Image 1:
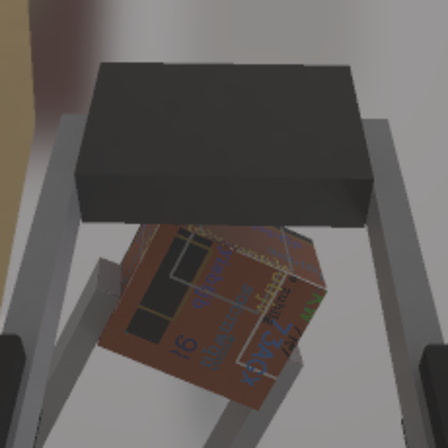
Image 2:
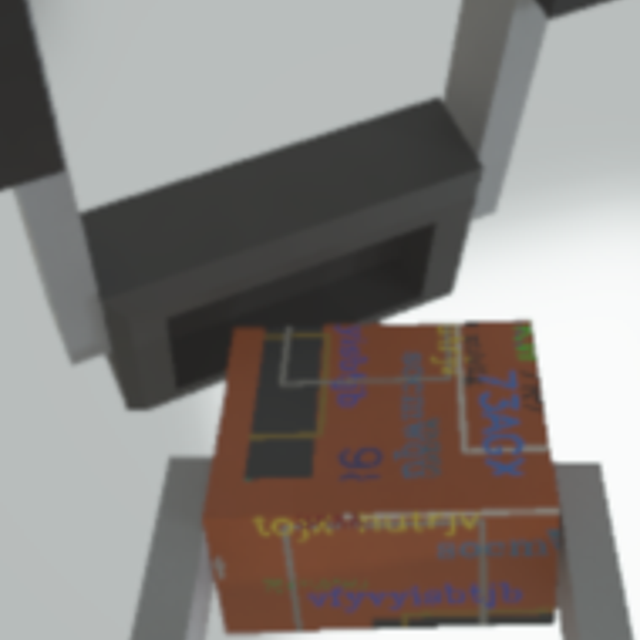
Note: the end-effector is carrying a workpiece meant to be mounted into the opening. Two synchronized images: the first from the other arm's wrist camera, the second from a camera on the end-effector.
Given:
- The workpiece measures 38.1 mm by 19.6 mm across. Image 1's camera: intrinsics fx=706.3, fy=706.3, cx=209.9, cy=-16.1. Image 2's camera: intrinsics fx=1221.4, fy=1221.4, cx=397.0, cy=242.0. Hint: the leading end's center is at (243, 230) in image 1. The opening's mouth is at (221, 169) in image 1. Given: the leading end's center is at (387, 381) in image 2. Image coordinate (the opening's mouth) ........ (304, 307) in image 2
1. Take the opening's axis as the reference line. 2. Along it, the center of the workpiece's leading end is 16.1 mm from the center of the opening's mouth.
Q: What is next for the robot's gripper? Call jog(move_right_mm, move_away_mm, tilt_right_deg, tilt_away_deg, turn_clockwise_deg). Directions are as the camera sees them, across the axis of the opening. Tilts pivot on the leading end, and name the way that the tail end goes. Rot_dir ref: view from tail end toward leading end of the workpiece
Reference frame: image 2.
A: jog(-5.4, 1.4, 19, 29, 2)
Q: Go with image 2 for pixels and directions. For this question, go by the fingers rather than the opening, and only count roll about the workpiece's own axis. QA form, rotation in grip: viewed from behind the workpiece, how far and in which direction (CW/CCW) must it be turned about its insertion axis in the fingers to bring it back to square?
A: 3° CW
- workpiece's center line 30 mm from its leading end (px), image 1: (183, 339)
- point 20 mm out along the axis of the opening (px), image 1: (221, 230)
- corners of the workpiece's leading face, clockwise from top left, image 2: (234, 328), (532, 318), (530, 430), (252, 439)
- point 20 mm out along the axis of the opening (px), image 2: (365, 428)
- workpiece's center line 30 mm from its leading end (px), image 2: (385, 559)
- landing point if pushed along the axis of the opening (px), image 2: (337, 285)
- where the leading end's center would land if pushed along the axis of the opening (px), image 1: (244, 180)
